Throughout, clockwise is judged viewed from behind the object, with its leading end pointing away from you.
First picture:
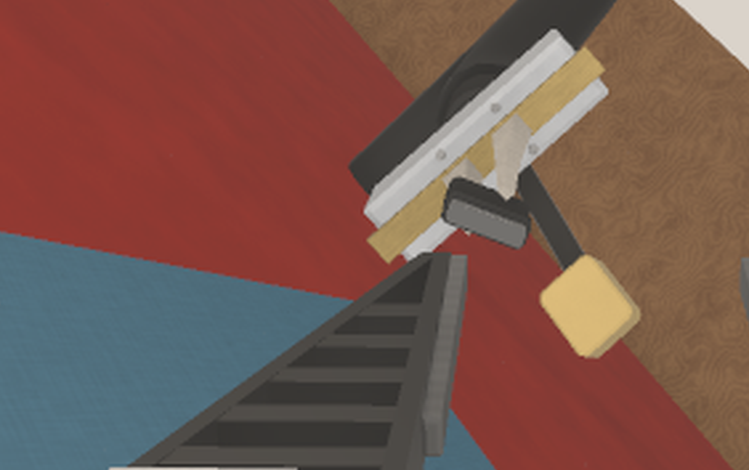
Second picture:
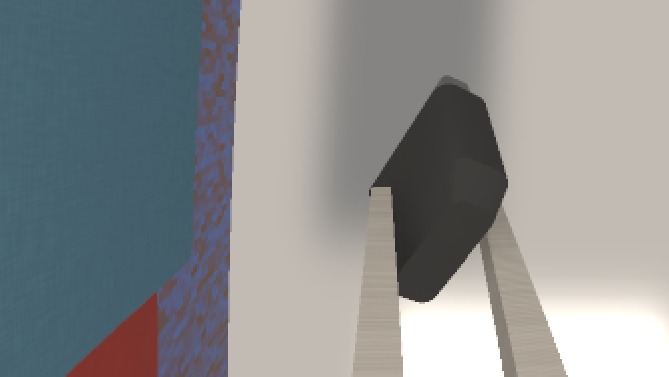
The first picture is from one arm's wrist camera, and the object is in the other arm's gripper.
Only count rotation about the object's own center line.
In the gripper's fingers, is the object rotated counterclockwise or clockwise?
clockwise
